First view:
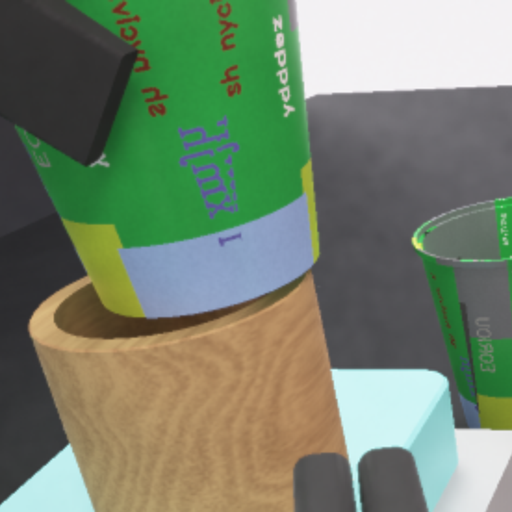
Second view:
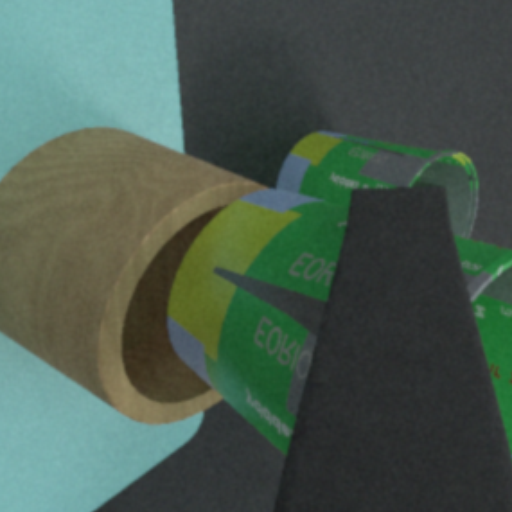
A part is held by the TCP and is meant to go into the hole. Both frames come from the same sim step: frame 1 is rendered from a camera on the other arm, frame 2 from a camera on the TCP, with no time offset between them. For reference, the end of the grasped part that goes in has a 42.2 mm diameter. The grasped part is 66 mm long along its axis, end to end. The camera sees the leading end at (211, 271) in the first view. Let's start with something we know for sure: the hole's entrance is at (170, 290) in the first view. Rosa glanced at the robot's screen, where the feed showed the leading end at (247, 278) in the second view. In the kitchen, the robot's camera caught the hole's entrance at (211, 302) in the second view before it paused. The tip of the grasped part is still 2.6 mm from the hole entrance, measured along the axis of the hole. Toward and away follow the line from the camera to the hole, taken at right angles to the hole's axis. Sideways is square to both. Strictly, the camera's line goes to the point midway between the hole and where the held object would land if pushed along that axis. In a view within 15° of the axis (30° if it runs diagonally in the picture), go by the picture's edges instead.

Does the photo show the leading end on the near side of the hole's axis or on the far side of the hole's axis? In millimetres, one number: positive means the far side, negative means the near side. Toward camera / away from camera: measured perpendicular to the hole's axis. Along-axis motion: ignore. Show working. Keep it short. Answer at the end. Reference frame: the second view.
The second view: leading end at (247, 278), hole at (211, 302)
The first view: leading end at (211, 271), hole at (170, 290)
Let g be the gap along the axis, d the offset away from the second view's camera, and s the offset downward in the second view
s ≈ -7.7 mm
In the second view it looks 4.2 mm out along the axis: 0.76 g + 0.65 d + 0.02 s = 4.2
In the first view it looks 1.7 mm out along the axis: 0.95 g - 0.3 d - 0.05 s = 1.7
Solving: g = 2.6 mm, d = 3.7 mm
Final answer: 3.7
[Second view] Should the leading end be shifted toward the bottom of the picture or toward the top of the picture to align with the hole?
down
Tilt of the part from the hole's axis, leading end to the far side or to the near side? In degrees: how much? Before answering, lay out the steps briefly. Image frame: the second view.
Leading end at (247, 278)
20 mm back along its center line: (312, 313)
If it were straight, that would be at (313, 311)
The difference has a component of 0.0 px to the near side
At about 2.68 px/mm, that's 0.0 / 2.68 = 0.0 mm
Its back end leans asin(0.0 / 20) = 0° that way
Final answer: 0 degrees
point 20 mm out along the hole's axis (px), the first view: (142, 186)
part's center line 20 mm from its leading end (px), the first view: (181, 166)
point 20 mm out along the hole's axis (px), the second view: (277, 336)
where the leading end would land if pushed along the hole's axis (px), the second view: (239, 275)
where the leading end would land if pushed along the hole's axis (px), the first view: (214, 284)
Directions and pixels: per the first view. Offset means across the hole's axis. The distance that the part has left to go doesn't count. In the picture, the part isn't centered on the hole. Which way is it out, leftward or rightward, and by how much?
Rightward, 8.3 mm
